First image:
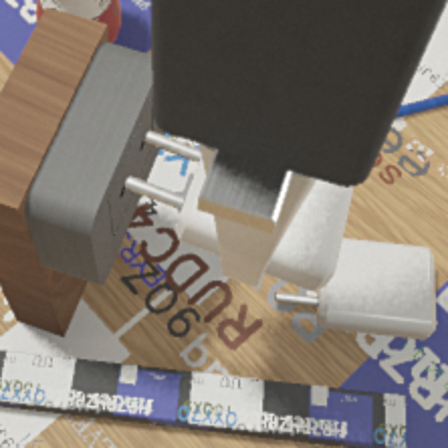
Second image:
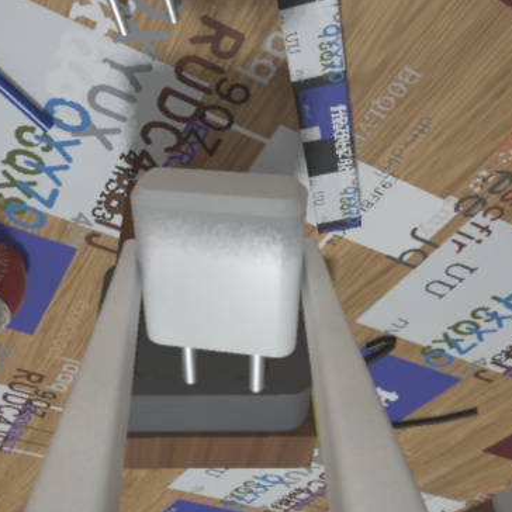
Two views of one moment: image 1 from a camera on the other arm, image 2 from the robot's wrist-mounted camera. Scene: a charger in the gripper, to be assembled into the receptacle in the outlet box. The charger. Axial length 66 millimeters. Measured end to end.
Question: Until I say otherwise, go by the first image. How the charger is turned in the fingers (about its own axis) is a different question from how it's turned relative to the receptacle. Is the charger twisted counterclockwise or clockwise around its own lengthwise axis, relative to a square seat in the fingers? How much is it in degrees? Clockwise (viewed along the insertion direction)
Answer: clockwise, 9.9°

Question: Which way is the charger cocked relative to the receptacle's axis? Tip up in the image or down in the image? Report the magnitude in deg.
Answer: up, 3.6°

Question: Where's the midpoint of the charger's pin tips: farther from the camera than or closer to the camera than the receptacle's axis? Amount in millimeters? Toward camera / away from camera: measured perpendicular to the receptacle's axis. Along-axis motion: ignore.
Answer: closer, 21.6 mm

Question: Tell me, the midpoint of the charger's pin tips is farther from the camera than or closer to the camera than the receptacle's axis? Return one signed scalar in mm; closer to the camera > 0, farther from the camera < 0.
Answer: 21.6

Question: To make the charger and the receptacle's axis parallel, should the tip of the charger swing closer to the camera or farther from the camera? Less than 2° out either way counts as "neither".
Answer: farther

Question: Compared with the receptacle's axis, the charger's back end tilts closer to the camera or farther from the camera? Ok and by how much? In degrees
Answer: farther, 8.1°

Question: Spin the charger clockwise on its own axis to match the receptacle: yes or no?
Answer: no

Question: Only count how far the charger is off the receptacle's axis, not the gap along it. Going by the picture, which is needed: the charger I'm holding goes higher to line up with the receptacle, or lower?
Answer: lower

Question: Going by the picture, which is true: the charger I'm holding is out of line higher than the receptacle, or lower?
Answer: higher

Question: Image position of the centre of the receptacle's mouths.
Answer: (132, 168)

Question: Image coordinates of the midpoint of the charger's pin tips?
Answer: (136, 158)

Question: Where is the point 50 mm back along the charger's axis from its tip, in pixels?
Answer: (288, 216)

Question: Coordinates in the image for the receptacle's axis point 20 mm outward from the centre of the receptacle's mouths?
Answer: (189, 185)

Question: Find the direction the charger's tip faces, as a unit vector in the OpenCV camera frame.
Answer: [-0.93, -0.36, 0.03]

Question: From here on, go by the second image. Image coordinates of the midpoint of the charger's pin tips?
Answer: (223, 383)

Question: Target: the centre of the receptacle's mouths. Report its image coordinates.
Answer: (201, 333)

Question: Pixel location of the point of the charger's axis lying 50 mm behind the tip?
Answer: (220, 242)

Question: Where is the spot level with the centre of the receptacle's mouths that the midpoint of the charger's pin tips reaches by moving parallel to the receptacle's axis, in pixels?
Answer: (223, 391)

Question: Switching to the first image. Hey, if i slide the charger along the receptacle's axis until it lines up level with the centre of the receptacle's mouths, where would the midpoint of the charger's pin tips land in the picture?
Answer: (122, 154)
